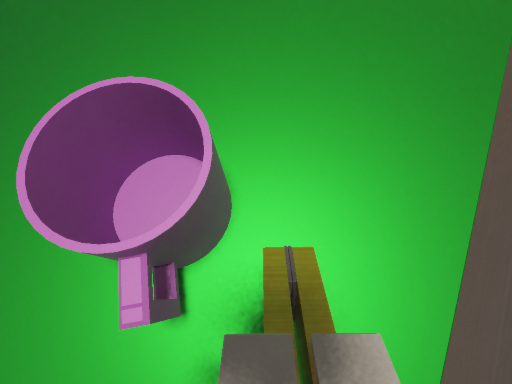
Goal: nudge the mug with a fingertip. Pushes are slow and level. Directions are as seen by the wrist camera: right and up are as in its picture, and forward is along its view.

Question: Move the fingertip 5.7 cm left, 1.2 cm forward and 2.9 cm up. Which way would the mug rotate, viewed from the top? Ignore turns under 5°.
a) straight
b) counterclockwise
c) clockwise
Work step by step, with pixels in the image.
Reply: The push goes from (287, 264) to (163, 195).
In the image, it goes mostly left.
The center of mass is at (154, 200). Projected to the push's height, it's at (134, 183).
The push's line passes through the center of mass.
Pushing left, through the center of mass, slides it with almost no turn.
Answer: a

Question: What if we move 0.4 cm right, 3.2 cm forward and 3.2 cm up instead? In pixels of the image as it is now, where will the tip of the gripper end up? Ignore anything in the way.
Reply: (288, 189)

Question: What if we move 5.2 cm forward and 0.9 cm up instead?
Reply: (277, 227)

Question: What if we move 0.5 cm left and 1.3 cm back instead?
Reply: (277, 272)
